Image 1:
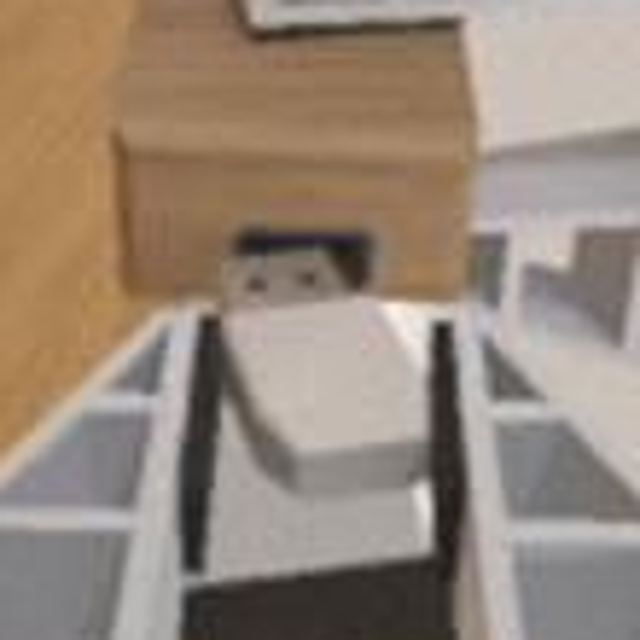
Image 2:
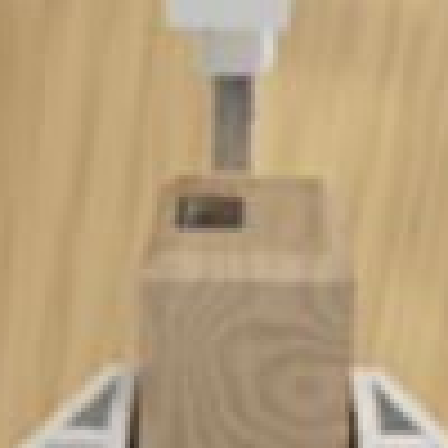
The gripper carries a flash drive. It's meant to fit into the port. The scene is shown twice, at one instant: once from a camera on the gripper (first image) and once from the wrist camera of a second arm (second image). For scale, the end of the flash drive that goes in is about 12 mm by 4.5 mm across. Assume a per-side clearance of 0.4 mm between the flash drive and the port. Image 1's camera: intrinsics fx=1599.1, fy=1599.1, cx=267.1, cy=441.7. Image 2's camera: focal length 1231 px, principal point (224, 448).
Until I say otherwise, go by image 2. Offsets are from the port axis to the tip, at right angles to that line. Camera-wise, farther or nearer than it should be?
Farther

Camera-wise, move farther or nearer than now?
Nearer

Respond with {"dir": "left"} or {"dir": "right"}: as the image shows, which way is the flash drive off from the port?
{"dir": "right"}

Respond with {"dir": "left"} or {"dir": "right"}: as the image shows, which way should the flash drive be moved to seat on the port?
{"dir": "left"}

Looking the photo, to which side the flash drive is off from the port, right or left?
Right

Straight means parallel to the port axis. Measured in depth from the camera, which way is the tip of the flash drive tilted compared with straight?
Away from the camera

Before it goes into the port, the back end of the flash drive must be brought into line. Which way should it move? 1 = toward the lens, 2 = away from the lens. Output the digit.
2

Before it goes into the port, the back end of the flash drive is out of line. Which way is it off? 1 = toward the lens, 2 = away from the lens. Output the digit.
1
